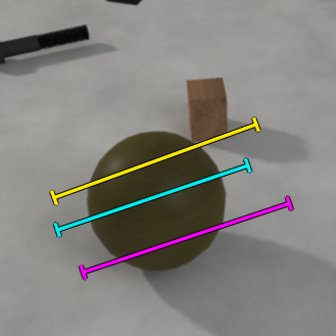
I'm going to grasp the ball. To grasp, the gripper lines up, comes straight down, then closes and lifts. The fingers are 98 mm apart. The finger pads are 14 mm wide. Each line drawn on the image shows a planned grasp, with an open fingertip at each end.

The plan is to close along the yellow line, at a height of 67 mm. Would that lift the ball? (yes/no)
no
